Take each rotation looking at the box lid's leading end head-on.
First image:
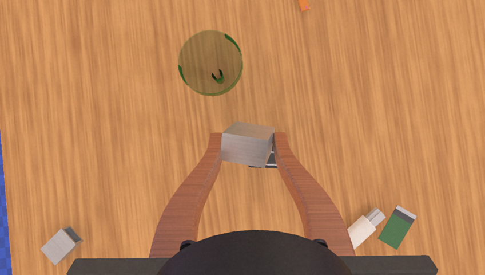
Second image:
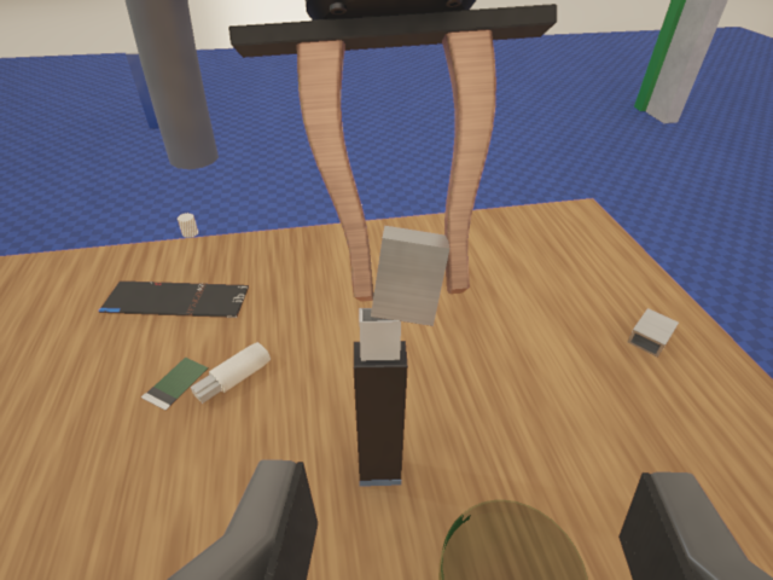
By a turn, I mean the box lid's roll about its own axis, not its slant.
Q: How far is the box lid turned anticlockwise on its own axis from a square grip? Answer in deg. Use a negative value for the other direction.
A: 7

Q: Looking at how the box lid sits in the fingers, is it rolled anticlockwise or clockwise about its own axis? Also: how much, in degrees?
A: 7 degrees anticlockwise
